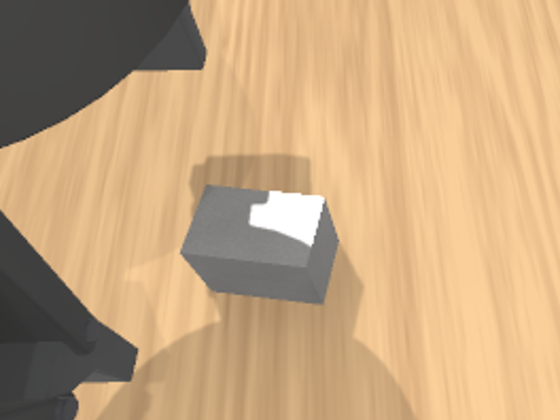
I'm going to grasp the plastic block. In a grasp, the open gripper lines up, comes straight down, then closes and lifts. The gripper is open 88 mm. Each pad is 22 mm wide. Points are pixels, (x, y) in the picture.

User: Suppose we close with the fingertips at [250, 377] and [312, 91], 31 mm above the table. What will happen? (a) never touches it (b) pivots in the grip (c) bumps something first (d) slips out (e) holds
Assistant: a
